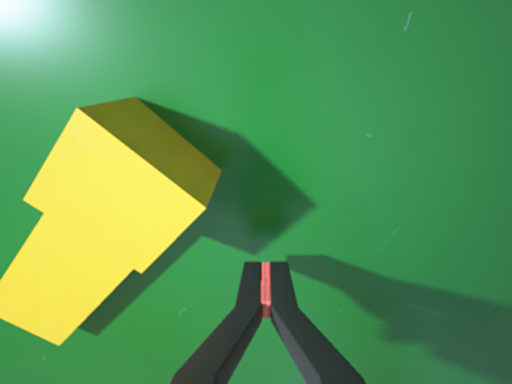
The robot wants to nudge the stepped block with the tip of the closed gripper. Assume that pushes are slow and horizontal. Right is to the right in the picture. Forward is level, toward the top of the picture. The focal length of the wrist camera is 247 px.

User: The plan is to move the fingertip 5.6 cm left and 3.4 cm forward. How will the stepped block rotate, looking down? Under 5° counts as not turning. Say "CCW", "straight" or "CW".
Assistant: CCW

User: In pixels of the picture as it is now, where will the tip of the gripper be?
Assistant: [145, 210]

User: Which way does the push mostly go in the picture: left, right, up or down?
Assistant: left

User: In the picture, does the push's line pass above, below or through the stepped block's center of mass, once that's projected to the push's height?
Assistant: Above it

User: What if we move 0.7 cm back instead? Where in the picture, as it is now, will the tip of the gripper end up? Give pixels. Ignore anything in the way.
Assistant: [265, 279]

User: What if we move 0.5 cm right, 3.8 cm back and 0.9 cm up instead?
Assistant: [273, 334]

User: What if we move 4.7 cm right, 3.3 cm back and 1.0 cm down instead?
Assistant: [343, 301]

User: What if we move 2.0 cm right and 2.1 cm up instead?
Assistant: [311, 305]
